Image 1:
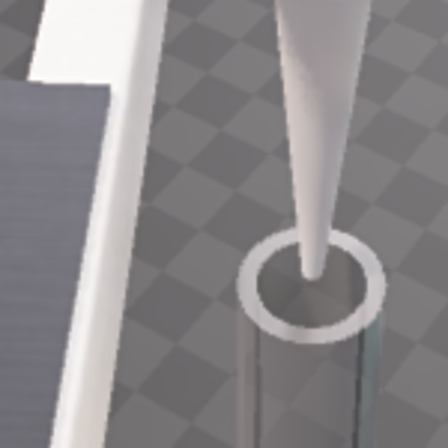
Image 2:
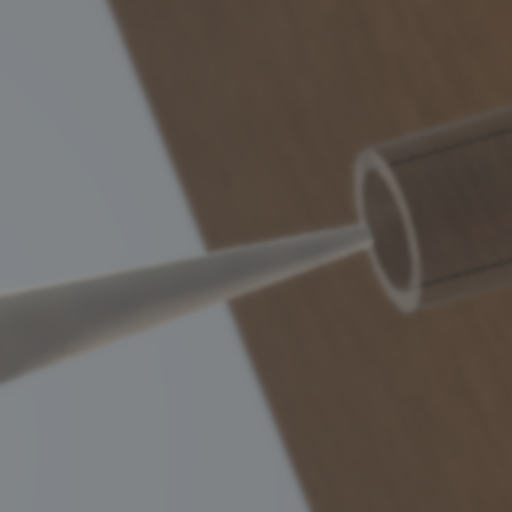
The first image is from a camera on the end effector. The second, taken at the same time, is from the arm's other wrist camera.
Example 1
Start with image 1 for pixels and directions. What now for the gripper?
It's lined up and straight, so slide it straight in.
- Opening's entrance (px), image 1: (311,283)
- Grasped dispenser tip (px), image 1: (312,271)
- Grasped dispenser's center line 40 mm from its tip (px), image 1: (322,12)
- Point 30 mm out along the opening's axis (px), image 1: (318,95)
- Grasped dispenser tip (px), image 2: (368,234)
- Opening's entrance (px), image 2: (386,230)
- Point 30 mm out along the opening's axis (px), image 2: (97,312)
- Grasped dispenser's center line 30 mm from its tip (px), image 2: (80,315)
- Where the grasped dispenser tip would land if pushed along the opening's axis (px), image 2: (385,229)
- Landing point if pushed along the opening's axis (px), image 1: (312,281)
